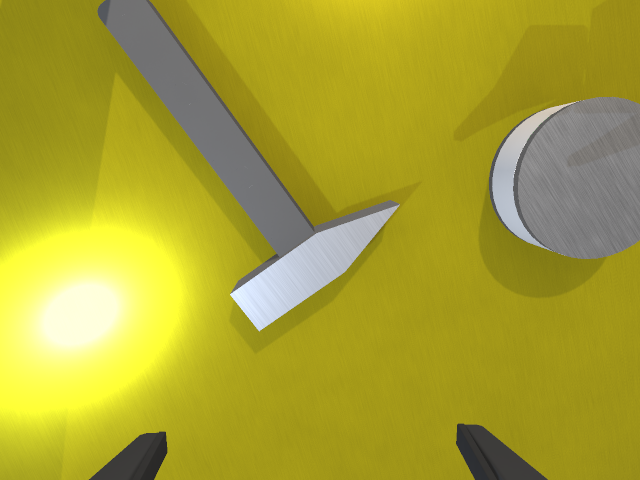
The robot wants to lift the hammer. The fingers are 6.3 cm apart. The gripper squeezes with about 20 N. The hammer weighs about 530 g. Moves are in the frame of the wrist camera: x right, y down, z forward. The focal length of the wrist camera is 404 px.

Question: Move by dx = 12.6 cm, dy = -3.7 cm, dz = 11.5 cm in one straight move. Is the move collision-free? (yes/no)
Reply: yes

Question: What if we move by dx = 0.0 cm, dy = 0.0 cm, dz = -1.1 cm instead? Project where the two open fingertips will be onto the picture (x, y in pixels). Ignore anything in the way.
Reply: [145, 469] and [474, 459]

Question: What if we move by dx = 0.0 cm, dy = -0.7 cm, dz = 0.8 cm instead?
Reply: [180, 395] and [444, 389]

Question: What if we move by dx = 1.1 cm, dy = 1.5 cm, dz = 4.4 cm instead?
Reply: [253, 418] and [445, 413]
